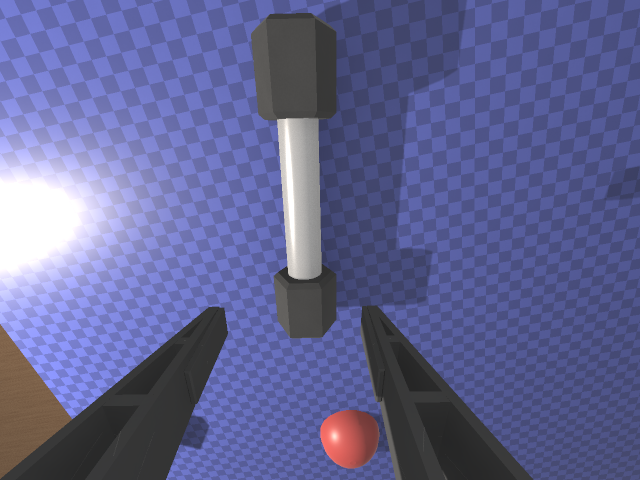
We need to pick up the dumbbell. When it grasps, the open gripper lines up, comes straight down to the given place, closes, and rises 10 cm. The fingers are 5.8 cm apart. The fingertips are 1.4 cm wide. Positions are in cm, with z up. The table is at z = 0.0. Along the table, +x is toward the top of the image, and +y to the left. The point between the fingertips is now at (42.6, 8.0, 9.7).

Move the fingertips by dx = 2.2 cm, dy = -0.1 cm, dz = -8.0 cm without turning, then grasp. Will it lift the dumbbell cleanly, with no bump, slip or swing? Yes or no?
Yes
